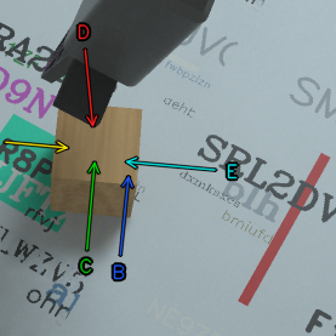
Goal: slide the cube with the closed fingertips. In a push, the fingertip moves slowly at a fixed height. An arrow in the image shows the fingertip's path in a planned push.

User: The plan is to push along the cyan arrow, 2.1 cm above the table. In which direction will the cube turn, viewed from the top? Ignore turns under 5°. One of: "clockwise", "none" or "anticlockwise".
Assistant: none

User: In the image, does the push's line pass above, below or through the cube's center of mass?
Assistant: Through it

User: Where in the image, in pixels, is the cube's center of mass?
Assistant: (95, 160)

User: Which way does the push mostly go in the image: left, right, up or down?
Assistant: left

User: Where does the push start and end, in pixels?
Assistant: From (215, 169) to (126, 161)
